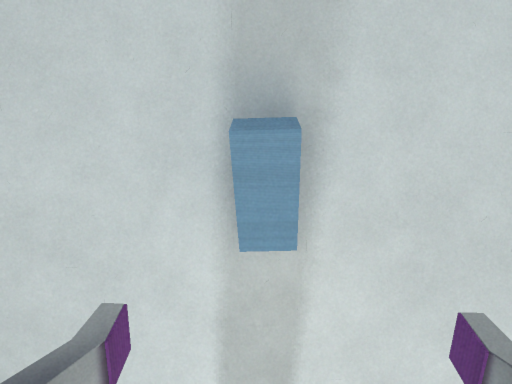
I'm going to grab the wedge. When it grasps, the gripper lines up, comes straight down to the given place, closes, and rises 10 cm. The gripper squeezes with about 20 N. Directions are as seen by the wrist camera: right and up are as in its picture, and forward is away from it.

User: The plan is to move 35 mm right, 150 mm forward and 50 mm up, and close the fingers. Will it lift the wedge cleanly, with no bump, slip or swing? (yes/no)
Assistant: no

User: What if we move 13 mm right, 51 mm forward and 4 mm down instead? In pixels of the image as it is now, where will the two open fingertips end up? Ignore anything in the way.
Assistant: (199, 298) and (429, 304)

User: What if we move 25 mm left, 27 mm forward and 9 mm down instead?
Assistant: (79, 329) and (344, 336)

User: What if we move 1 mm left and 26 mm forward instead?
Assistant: (148, 303) and (415, 310)

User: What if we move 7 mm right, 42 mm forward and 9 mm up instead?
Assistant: (180, 269) and (422, 275)
